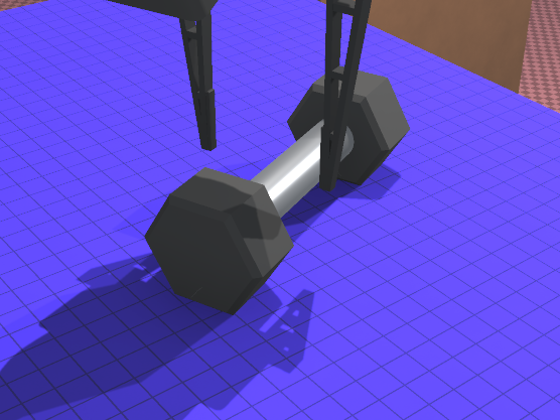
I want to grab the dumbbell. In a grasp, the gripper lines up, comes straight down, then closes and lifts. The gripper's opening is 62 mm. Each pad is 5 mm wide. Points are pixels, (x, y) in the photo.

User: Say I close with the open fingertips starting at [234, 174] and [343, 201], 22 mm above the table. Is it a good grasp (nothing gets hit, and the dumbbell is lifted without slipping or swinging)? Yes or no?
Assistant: Yes
